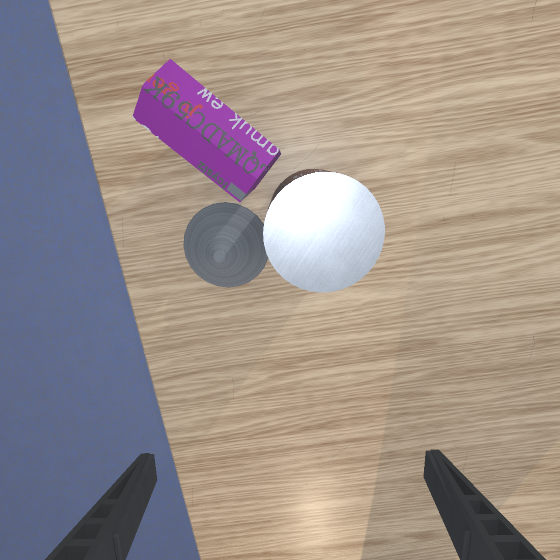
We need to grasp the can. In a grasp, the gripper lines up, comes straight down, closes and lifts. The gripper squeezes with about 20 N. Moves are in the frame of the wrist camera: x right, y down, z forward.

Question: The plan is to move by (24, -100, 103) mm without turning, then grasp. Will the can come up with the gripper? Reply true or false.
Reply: true
